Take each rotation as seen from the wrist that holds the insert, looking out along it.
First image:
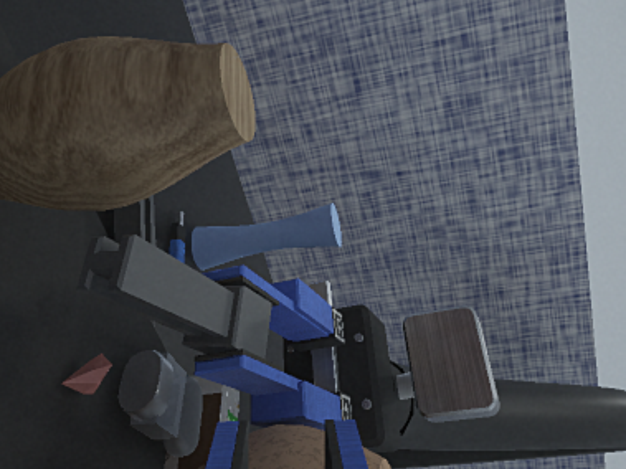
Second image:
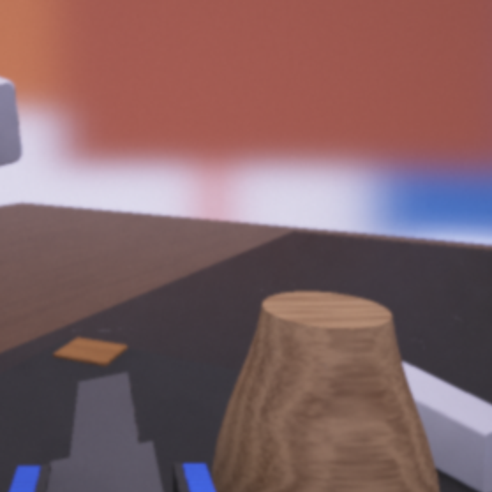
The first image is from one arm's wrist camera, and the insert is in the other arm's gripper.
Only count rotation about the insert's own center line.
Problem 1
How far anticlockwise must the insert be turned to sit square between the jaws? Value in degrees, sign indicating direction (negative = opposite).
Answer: -10
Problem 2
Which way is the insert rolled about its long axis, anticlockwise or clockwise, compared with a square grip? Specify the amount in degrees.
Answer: 10° anticlockwise
